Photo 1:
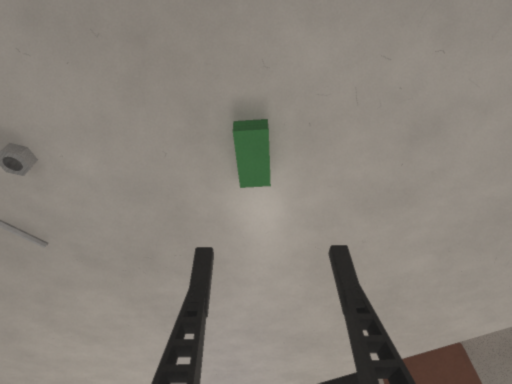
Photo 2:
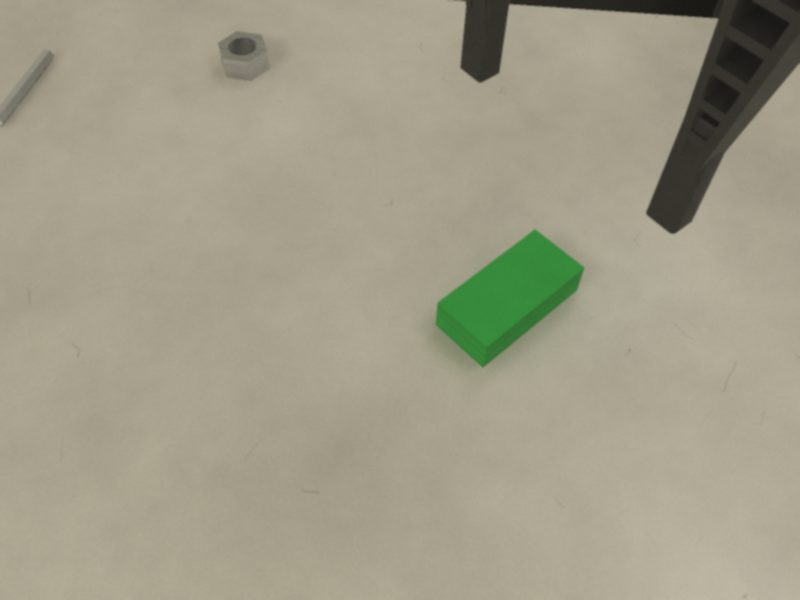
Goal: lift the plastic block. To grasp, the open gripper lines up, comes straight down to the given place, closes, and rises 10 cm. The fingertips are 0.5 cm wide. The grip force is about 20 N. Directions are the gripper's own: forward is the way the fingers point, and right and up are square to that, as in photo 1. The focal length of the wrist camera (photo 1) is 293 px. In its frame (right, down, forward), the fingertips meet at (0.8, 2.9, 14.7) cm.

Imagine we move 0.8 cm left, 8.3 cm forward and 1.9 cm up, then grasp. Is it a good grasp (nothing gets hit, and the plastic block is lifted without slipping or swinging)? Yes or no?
Yes

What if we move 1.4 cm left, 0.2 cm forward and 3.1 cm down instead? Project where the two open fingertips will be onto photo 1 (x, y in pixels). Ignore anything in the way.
(195, 281) and (295, 279)

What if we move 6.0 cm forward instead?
(221, 175) and (310, 175)

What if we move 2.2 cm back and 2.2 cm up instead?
(203, 262) and (349, 260)

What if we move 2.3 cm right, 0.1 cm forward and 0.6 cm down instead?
(260, 256) and (371, 254)
